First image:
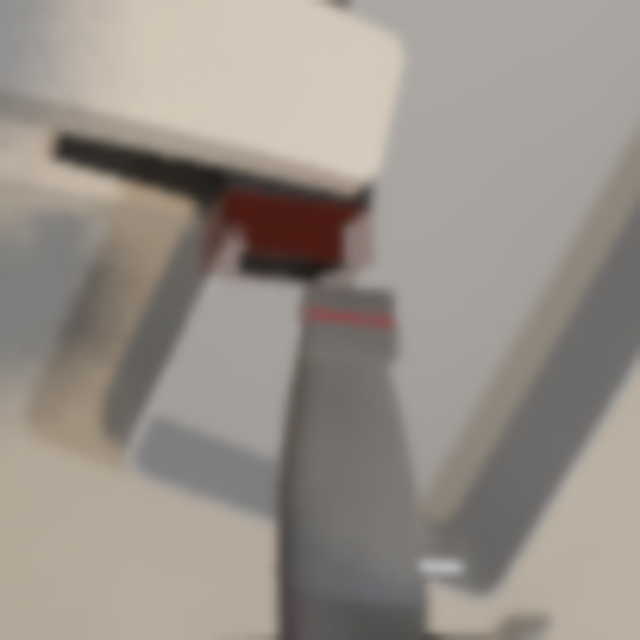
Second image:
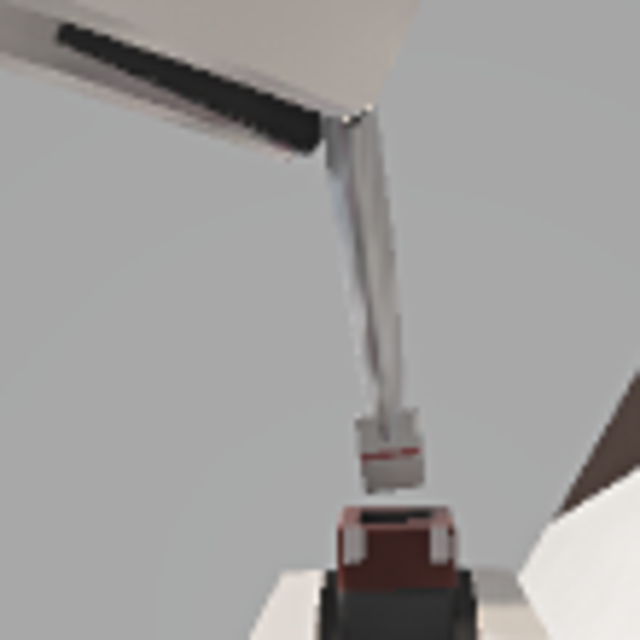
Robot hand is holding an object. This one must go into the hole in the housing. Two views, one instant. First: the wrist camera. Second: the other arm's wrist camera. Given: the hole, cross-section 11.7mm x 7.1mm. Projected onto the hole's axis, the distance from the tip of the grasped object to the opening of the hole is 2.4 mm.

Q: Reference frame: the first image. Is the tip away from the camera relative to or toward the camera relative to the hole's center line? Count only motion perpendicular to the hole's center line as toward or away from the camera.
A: away
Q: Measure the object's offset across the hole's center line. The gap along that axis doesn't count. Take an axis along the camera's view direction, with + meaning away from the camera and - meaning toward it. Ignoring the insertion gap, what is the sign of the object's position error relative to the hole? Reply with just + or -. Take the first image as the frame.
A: +
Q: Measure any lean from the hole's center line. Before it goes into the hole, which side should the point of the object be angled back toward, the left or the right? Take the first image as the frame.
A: It should be angled back toward the right.
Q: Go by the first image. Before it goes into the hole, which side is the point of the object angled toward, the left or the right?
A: It's angled toward the left.
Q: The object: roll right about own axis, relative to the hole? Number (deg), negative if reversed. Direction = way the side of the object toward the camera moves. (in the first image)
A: 3.2
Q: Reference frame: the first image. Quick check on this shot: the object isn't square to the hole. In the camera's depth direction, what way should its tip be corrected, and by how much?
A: Toward the camera, 5.1°
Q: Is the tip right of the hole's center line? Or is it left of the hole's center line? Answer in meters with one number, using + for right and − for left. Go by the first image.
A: 0.006
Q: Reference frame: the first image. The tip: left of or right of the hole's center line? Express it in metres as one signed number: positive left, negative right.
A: -0.006
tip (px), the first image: (339, 296)
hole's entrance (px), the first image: (285, 269)
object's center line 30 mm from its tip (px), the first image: (351, 549)
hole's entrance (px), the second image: (396, 515)
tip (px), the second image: (396, 486)
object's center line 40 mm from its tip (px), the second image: (352, 141)
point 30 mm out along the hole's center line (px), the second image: (390, 241)
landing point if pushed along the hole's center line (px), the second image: (397, 508)
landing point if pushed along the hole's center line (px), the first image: (339, 276)
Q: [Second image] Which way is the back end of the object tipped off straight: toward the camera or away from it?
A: The back end is tipped away from the camera.
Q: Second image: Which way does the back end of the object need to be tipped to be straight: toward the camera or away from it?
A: The back end needs to be tipped toward the camera.
